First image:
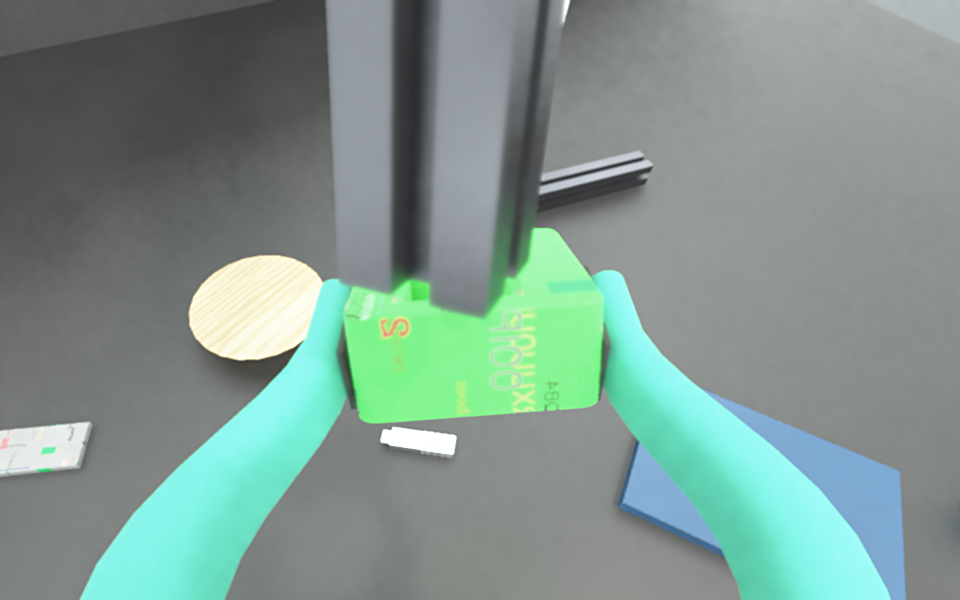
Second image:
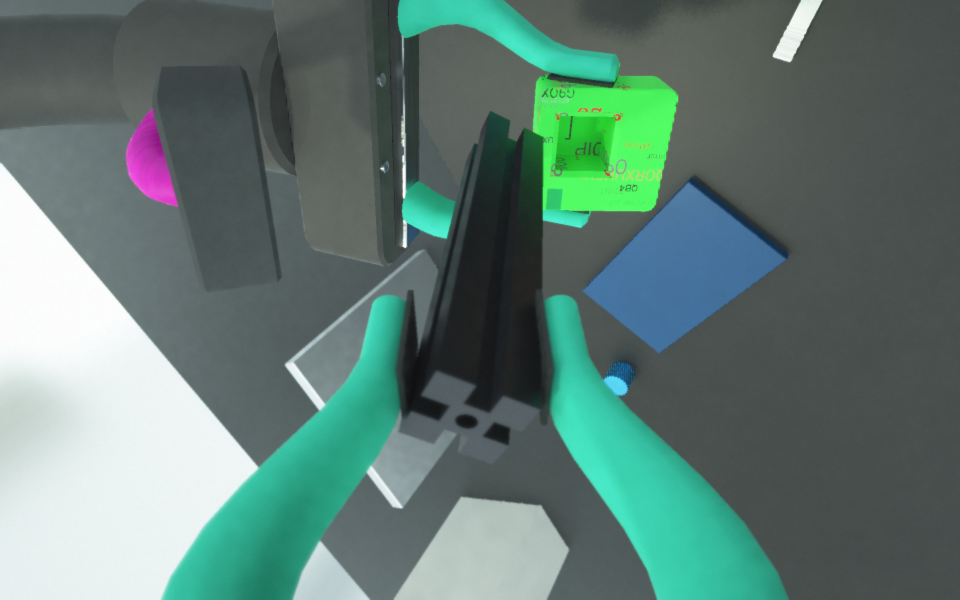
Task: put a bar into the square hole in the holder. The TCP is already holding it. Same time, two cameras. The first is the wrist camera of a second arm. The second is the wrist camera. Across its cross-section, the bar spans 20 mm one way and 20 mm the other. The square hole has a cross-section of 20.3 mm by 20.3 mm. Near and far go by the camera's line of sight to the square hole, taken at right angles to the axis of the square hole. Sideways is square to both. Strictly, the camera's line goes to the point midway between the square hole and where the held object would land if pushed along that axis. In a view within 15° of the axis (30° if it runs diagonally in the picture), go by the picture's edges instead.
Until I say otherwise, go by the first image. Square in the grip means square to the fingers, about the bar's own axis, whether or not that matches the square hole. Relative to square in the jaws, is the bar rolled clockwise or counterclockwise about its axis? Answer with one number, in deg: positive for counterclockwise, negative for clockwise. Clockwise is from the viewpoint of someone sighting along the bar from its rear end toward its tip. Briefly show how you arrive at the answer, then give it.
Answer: Across its tip, its midline runs from (378, 256) to (510, 287)
Square in the fingers, that would run from (368, 268) to (512, 274)
So it's rolled about 24° clockwise
=> -24

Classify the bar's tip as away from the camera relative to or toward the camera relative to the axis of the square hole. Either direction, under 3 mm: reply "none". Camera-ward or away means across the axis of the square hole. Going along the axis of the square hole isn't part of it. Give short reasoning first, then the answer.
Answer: The first image: tip at (441, 271), square hole at (456, 275)
The second image: tip at (504, 149), square hole at (585, 146)
Let g be the gap along the axis, d the offset away from the first image's camera, and s the offset to the right in the first image
s ≈ -2.4 mm
In the first image it looks 0.6 mm out along the axis: 0.94 g + 0.35 d = 0.6
In the second image it looks -24.5 mm across the axis (right is positive): 0.85 d - 0.53 s = -24.5
Solving: g = 11.9 mm, d = -30.3 mm
=> toward

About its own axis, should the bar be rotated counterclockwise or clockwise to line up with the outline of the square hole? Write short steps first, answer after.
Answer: Across its tip, its midline runs from (378, 256) to (510, 287)
Matched to the square hole, that would run from (368, 268) to (512, 274)
So it's rolled about 24° clockwise
=> counterclockwise

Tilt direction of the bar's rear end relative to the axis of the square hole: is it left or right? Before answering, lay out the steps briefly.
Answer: Tip at (441, 271)
20 mm back along its center line: (449, 123)
If it were straight, that would be at (430, 120)
The difference has a component of 18.6 px right
At about 8.13 px/mm, that's 18.6 / 8.13 = 2.3 mm
Its rear end leans asin(2.3 / 20) = 7° that way, so its tip points left
=> right

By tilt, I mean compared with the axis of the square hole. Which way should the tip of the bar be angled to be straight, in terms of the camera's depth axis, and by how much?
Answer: Toward the camera, 5°

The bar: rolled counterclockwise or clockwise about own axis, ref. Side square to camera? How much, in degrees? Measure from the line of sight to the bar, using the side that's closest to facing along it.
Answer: clockwise, 22°
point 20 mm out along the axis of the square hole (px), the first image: (450, 173)
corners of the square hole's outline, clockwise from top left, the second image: (560, 117), (617, 118), (609, 173), (555, 172)
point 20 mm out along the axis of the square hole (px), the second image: (594, 165)
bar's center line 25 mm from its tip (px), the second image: (499, 184)
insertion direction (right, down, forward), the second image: [0.00, -0.56, 0.83]
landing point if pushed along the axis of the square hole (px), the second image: (502, 138)
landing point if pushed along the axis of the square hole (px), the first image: (447, 347)

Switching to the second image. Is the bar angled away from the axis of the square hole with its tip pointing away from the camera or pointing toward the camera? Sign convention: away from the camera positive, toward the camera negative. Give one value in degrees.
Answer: -4
